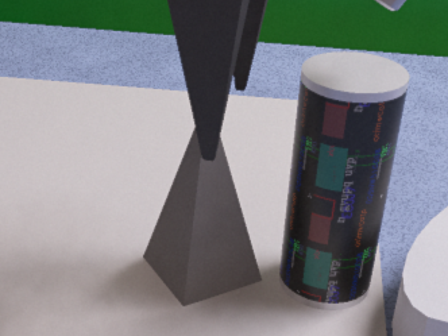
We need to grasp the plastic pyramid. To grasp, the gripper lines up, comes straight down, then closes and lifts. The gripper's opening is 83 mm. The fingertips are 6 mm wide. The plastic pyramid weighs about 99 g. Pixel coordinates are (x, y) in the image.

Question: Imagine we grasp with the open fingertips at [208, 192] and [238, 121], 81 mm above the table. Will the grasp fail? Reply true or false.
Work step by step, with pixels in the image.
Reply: Way in: clear.
The fingers overlap it by 10 mm from their tips.
They meet a corner or a slope.
That's too steep for friction to hold.
Answer: true
